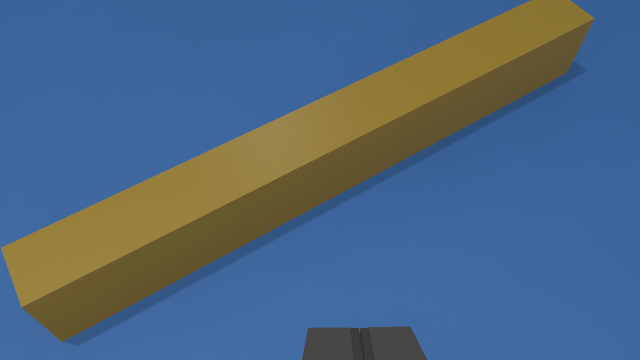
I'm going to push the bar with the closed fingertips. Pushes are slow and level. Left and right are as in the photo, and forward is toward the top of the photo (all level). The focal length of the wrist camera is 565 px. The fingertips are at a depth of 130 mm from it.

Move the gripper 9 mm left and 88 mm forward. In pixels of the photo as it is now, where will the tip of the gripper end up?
(321, 76)

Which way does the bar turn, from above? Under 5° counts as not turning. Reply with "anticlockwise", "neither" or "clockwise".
clockwise
